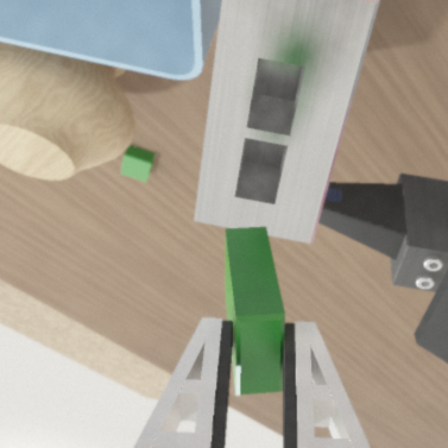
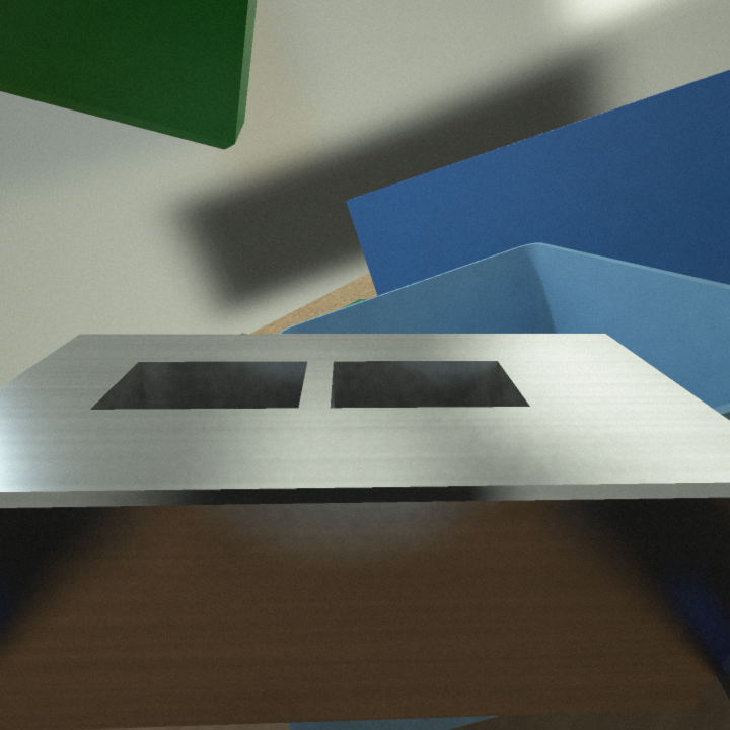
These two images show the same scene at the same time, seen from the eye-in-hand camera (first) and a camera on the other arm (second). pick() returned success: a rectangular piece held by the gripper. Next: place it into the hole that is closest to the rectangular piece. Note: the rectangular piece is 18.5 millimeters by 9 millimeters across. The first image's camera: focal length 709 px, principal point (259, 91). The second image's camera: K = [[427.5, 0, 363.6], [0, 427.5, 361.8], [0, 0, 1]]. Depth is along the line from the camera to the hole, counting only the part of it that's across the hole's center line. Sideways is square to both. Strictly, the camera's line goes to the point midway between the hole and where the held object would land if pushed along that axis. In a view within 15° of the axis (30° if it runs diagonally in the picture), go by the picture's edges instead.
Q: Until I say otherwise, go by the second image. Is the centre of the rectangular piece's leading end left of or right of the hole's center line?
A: Left
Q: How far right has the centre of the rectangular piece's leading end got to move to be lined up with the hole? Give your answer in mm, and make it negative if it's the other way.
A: 3
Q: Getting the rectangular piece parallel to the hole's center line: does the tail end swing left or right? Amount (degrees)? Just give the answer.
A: 9° left
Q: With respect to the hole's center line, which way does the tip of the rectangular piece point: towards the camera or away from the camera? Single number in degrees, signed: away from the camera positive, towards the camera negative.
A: 16
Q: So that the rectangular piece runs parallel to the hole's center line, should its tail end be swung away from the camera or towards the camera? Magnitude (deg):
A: 16° away
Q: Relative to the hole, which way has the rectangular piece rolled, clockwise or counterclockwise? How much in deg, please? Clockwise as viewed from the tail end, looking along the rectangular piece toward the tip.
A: 8° counterclockwise
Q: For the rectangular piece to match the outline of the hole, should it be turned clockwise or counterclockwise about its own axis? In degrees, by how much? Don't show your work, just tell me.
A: 8° clockwise
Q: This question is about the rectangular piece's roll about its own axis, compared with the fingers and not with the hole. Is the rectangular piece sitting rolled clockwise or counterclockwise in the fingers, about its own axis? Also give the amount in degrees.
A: 1° counterclockwise
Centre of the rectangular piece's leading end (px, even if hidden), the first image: (245, 260)
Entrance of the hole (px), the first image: (260, 172)
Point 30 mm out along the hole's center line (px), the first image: (243, 266)
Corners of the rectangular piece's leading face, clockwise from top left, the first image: (228, 229), (262, 227), (261, 291), (228, 293)
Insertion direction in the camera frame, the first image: [0.12, -0.58, 0.81]
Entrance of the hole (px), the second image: (210, 382)
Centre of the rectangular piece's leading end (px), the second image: (122, 110)
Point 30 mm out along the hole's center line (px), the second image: (155, 47)
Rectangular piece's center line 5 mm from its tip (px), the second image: (119, 37)
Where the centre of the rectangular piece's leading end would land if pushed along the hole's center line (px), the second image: (178, 383)
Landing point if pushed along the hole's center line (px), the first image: (259, 182)
